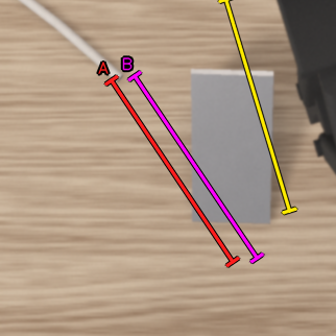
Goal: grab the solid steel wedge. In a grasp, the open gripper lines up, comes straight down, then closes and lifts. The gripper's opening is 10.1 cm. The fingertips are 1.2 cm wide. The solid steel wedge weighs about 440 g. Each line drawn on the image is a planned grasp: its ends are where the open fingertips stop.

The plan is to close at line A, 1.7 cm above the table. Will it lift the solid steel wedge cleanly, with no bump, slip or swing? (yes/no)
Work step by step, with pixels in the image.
Open fingertips: [111, 80] and [232, 261]
Way in: clear.
Between the pads: nothing. They close 0.1 cm to the side of it.
Answer: no
